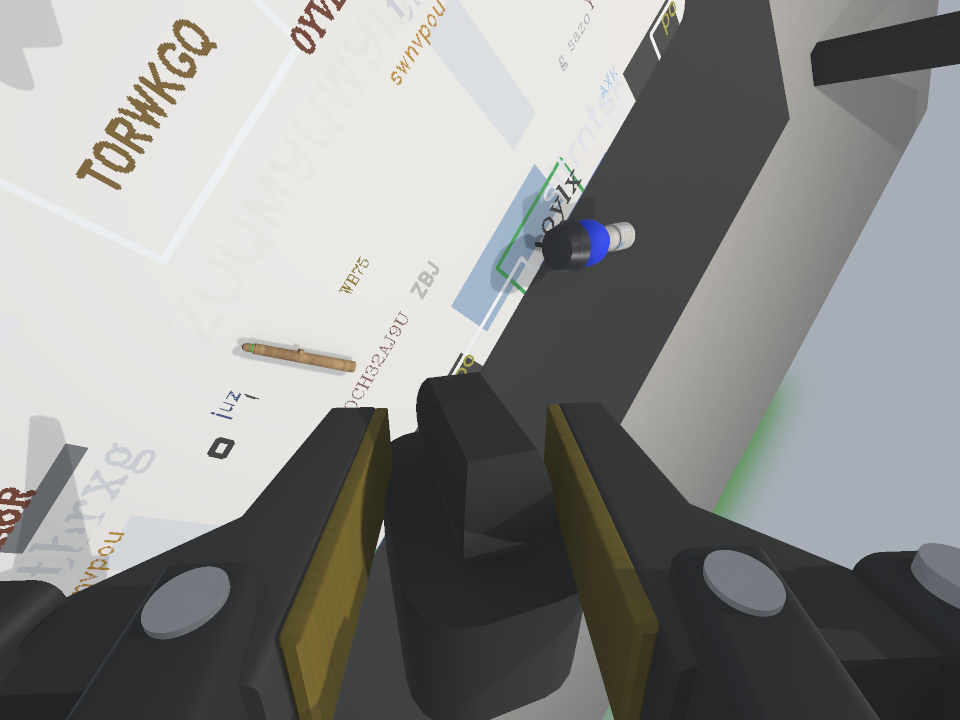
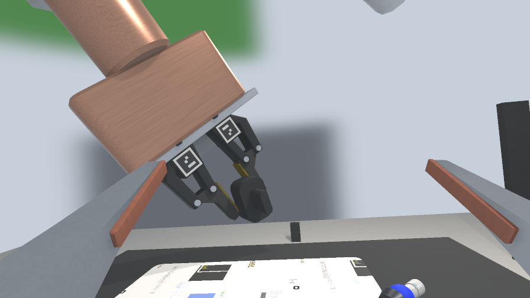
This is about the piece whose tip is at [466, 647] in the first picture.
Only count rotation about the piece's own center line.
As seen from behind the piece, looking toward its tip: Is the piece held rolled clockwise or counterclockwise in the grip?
Counterclockwise

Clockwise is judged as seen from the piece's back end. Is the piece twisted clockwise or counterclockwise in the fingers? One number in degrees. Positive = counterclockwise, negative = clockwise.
16.8

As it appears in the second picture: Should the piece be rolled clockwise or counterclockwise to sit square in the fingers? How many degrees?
16.8° counterclockwise

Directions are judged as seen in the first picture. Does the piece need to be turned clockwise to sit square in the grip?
Yes

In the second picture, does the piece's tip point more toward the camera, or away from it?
Toward
